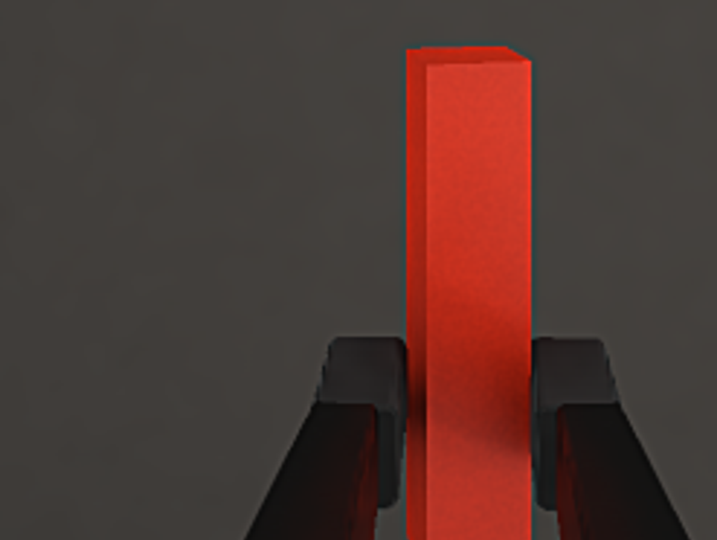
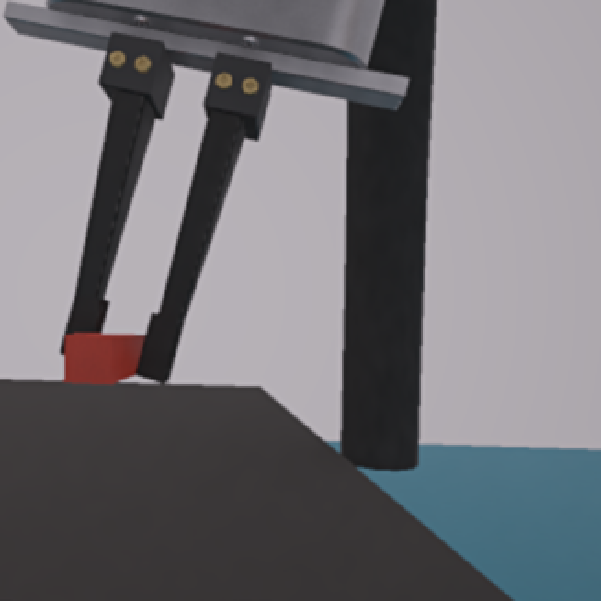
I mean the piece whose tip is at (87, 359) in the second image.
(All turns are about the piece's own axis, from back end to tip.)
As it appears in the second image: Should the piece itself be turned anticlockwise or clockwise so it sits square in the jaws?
Clockwise

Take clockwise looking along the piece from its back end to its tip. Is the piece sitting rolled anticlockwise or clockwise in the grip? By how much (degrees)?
13° clockwise
